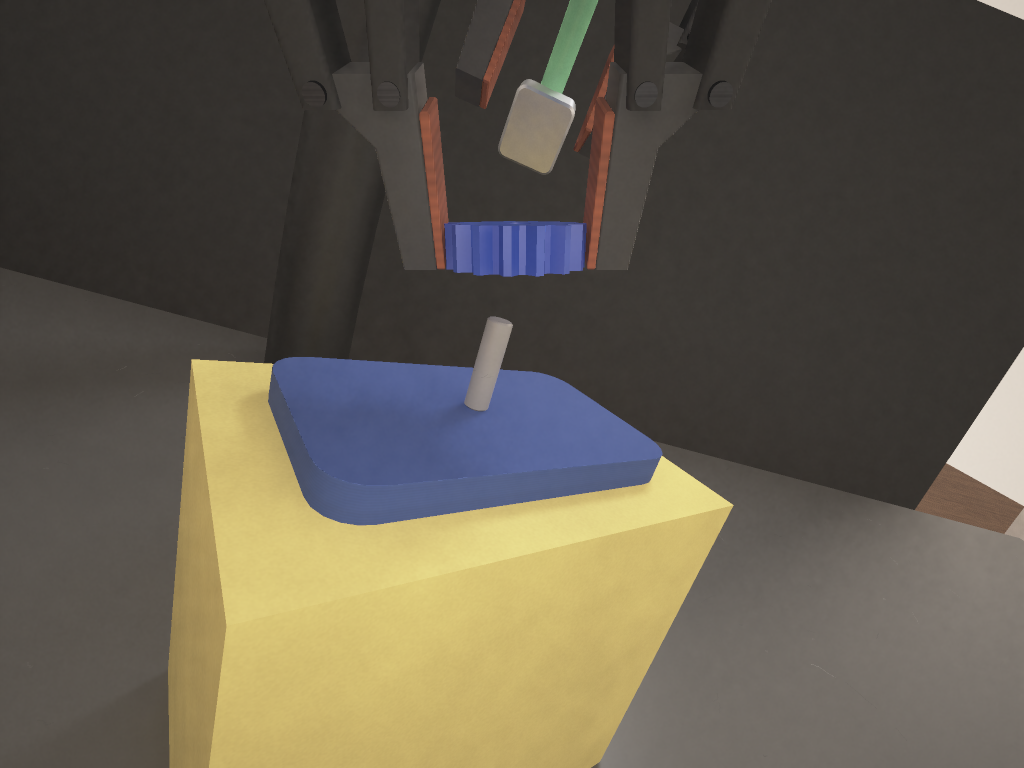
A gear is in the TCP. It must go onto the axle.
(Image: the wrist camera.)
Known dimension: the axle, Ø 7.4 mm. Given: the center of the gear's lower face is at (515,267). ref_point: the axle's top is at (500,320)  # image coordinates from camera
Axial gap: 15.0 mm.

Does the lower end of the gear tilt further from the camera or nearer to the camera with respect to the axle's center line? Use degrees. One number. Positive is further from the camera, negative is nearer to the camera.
2
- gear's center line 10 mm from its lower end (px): (515,228)
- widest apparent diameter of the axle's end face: 23 px
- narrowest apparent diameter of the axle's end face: 5 px
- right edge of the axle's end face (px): (511,323)
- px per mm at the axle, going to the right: 3.6
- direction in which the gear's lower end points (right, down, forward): [0.00, 0.94, 0.35]
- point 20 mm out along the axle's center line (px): (521,249)
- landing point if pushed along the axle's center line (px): (500,319)
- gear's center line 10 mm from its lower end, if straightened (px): (526,230)
